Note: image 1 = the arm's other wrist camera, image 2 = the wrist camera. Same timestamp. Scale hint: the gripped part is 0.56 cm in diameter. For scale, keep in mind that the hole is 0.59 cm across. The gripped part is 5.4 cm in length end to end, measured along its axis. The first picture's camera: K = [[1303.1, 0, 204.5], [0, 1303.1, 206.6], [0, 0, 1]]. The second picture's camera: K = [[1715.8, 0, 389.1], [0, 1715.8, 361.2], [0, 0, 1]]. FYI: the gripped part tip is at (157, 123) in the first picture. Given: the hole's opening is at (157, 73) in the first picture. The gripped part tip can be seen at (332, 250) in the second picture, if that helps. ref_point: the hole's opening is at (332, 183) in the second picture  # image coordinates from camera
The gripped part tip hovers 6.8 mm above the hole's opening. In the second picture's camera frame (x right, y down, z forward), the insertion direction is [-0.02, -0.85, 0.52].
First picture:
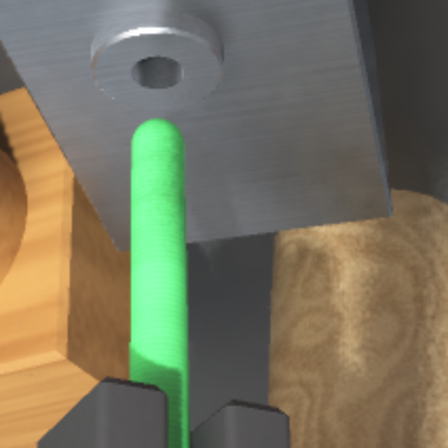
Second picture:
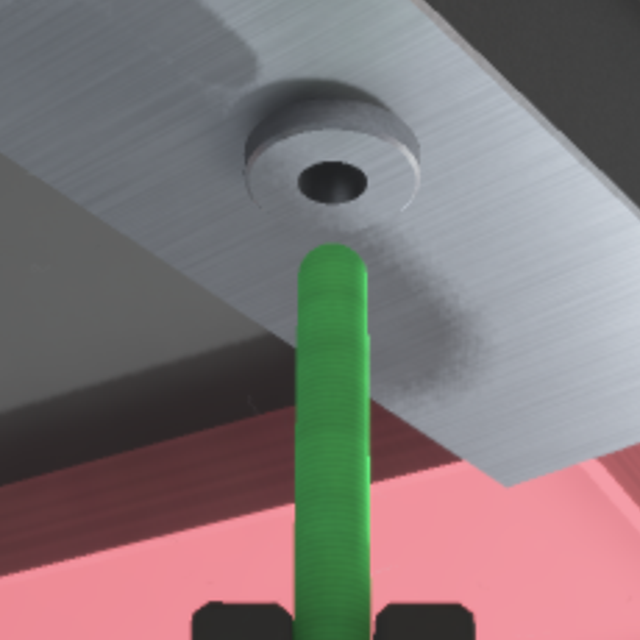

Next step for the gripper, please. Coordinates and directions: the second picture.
It's lined up and straight, so guide it straight in.
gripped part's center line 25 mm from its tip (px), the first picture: (159, 334)
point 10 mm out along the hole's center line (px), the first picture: (157, 148)
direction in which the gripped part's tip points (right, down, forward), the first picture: [-0.02, -0.85, 0.52]
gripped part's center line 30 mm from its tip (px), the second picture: (332, 589)
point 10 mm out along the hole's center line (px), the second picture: (332, 282)
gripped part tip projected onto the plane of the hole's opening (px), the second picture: (332, 183)
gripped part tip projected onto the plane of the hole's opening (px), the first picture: (157, 73)
